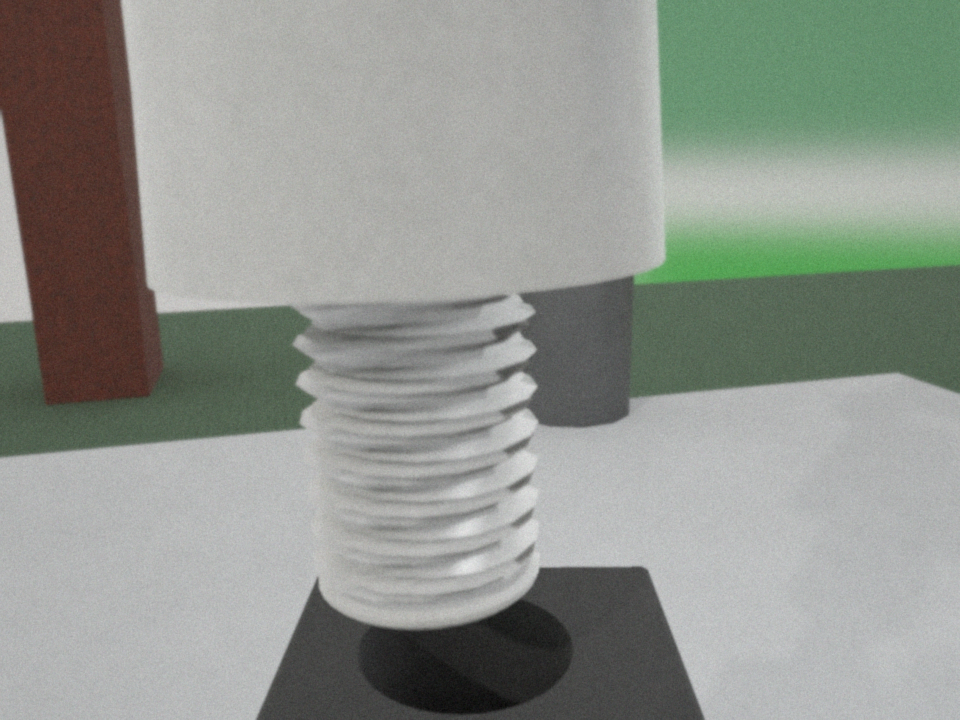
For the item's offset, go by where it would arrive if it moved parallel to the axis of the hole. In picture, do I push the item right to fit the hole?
Yes
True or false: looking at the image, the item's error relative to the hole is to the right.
False
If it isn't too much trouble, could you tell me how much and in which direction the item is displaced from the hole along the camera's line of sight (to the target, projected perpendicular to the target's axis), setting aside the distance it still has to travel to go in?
3.7 mm toward the camera
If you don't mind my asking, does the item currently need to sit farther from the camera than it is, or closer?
farther
